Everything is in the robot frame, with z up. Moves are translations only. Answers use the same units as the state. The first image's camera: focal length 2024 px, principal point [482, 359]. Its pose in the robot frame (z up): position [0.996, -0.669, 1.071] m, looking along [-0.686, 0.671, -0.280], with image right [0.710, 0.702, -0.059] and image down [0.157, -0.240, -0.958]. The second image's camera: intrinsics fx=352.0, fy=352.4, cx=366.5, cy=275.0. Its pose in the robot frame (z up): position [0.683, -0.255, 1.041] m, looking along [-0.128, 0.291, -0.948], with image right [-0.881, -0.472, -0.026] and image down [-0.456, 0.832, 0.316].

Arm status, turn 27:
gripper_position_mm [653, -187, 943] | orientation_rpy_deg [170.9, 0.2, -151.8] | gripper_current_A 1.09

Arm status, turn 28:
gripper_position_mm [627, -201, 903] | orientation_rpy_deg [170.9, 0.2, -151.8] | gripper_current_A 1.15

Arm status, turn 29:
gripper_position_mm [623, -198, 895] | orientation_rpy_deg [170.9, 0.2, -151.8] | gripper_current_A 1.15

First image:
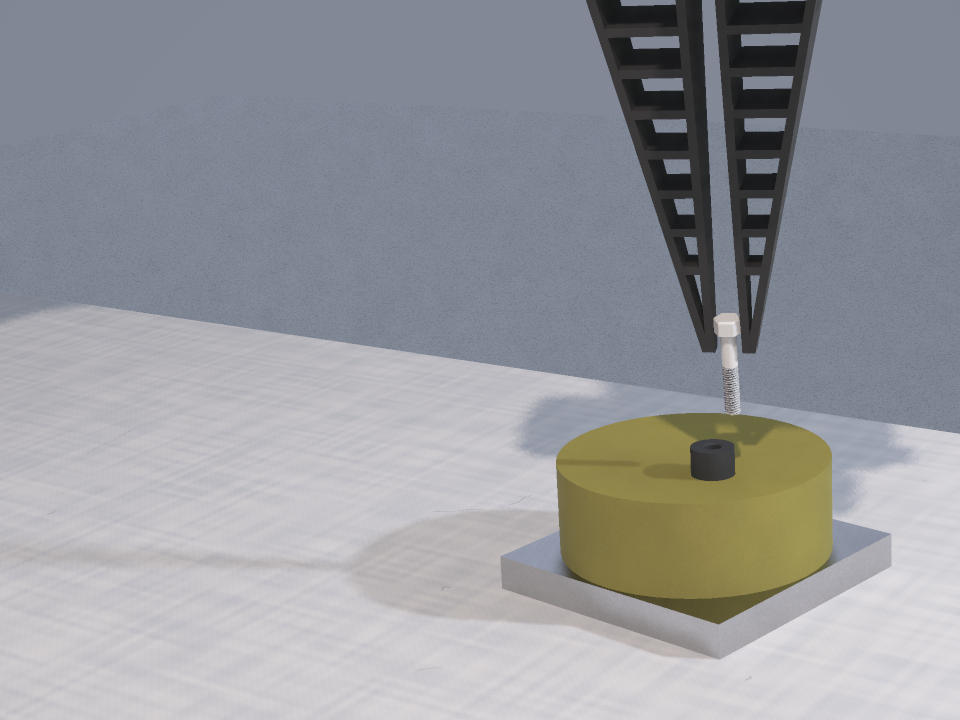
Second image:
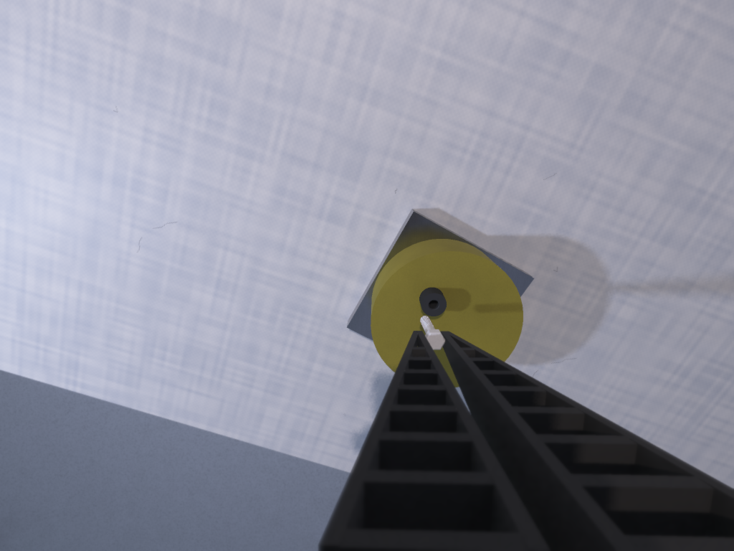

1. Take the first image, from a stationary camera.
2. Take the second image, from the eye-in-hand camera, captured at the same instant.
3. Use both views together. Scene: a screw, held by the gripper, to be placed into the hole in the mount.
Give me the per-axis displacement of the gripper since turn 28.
[-4, 3, -8]

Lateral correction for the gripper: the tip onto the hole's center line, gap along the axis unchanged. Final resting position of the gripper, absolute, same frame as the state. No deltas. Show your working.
Now at [623, -198, 895]
Move by [-3, -7, 0]
x: 623 - 3 = 620
y: -198 - 7 = -205
z: 895 + 0 = 895
Answer: [620, -205, 895]

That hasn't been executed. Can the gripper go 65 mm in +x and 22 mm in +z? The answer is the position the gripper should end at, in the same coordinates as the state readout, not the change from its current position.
[688, -198, 917]
